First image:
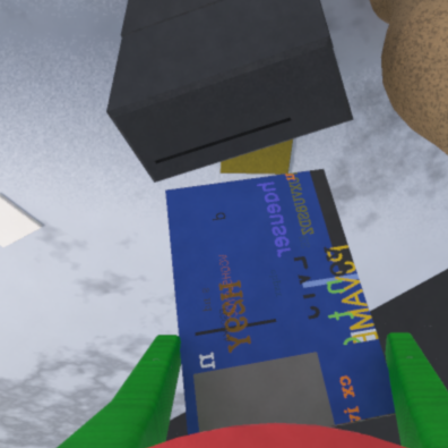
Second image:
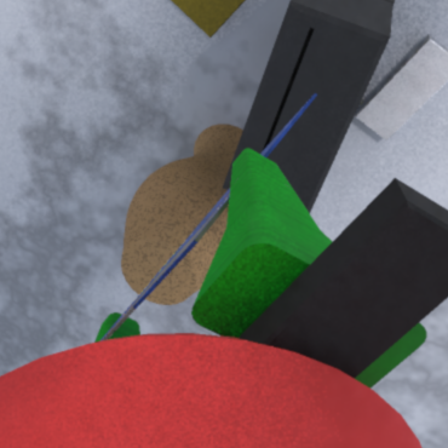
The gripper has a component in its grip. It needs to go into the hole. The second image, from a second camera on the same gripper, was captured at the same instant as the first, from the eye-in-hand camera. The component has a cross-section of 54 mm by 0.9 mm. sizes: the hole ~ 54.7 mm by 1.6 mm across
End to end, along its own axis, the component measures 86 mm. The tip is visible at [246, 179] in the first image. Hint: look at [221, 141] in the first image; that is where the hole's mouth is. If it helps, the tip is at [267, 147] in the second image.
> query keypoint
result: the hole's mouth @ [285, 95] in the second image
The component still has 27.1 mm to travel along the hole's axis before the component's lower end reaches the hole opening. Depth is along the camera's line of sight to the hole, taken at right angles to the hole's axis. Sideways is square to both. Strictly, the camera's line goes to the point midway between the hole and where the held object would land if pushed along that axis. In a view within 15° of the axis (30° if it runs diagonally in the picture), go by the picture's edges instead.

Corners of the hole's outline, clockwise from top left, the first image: [155, 160], [288, 117], [289, 121], [157, 163]
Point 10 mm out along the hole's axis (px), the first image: [222, 158]
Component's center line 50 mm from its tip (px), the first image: [272, 308]
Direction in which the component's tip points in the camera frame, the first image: [-0.20, -0.78, 0.59]
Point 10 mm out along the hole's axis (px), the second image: [281, 105]
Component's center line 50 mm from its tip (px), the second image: [204, 224]
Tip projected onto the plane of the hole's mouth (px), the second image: [281, 117]
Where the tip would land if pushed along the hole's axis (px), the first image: [242, 130]
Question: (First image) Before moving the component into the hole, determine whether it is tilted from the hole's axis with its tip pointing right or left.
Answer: Left
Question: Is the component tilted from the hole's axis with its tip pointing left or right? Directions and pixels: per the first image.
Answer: Left
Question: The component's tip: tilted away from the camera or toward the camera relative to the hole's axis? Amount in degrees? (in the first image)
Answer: Toward, 6°
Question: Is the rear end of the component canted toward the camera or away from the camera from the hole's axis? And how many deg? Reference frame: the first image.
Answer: Away, 6°
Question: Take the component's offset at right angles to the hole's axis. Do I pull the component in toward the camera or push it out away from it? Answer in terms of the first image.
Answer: Push it out away from the camera, 4 mm.
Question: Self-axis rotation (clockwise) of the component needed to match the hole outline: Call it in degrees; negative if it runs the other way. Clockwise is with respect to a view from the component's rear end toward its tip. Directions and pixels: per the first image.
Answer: -18
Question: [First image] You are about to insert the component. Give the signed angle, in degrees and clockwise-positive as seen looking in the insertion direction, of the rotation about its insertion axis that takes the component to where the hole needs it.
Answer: -18°
